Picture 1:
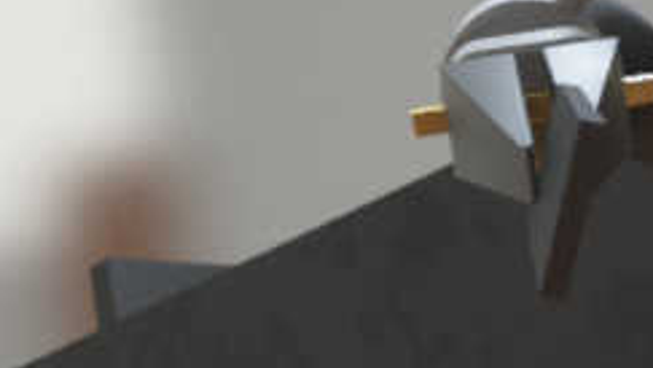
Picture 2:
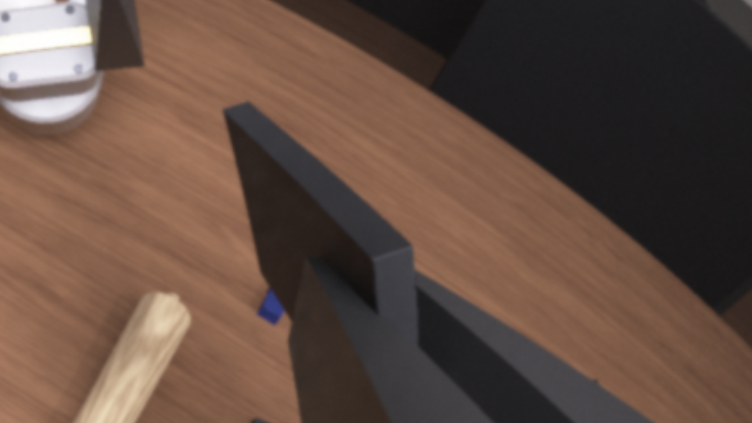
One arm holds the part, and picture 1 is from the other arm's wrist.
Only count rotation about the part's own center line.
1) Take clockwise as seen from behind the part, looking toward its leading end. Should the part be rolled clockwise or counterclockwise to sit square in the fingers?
clockwise

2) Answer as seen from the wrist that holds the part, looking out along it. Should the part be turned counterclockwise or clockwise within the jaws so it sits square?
clockwise

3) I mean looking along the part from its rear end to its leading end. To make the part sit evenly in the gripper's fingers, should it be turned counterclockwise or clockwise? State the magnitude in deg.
21 degrees clockwise
